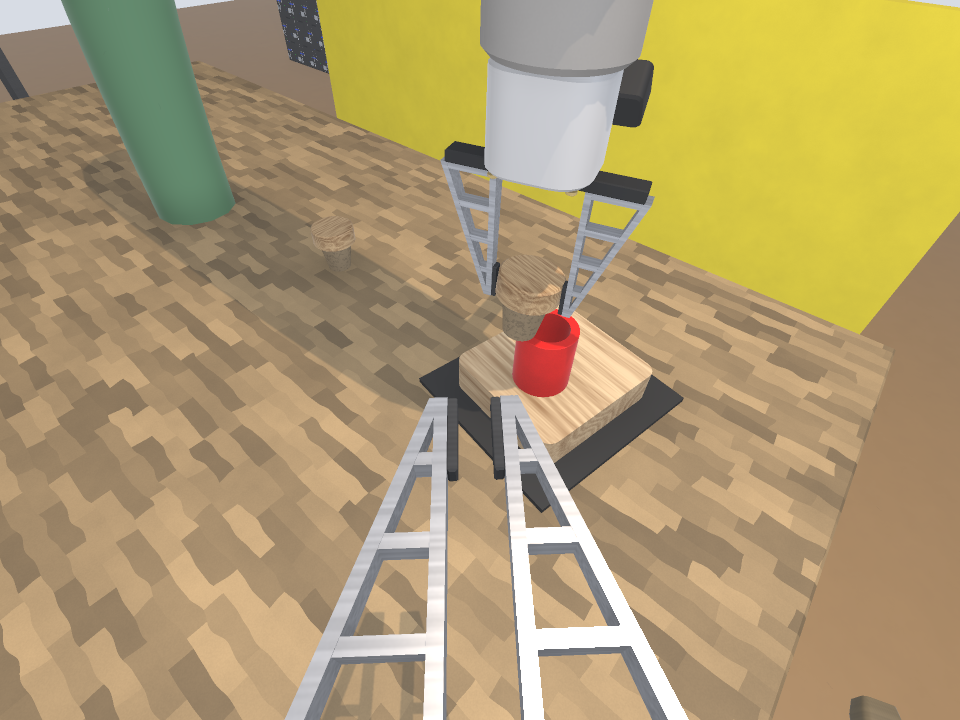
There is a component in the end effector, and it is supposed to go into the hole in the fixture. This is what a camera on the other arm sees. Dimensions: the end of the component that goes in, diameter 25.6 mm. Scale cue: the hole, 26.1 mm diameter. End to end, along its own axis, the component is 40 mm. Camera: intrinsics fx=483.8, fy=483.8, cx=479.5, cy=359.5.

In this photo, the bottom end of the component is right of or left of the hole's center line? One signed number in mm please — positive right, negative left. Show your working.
Tip at (519, 329), hole at (548, 327)
Gap along the axis ≈ 2.1 mm
Pushed straight in, it lands at (518, 332)
Its miss has a component of 29.0 px left
Scale that way ≈ 1.7 px/mm
Offset = 29.0 / 1.7 = 17.1 mm
Answer: -17.1

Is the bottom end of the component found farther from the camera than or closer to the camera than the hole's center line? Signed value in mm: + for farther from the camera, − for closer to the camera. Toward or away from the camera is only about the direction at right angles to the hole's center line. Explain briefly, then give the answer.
Tip at (519, 329), hole at (548, 327)
Gap along the axis ≈ 2.1 mm
Pushed straight in, it lands at (518, 332)
Its miss has a component of 9.0 px closer to the camera
Scale that way ≈ 1.14 px/mm
Offset = 9.0 / 1.14 = 7.9 mm
Answer: -7.9

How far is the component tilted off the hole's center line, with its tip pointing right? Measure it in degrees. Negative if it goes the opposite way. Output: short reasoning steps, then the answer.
Tip at (519, 329)
30 mm back along its center line: (529, 288)
If it were straight, that would be at (524, 288)
The difference has a component of 5.1 px right
At about 1.86 px/mm, that's 5.1 / 1.86 = 2.7 mm
Its top leans asin(2.7 / 30) = 5° that way, so its tip points left
Answer: -5

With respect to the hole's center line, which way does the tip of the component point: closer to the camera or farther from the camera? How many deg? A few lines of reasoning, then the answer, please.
If it were straight, the component would be seen about 48° from end-on
It's seen about 49° from end-on
Its top leans 49 - 48 = 1° farther from the camera, so its tip points closer to the camera
Answer: closer, 1°

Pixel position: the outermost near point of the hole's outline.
(547, 342)

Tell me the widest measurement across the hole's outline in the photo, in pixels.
44 px

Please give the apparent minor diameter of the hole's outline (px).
29 px

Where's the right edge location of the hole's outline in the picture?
(570, 330)

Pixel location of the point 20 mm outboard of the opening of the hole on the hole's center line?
(553, 301)
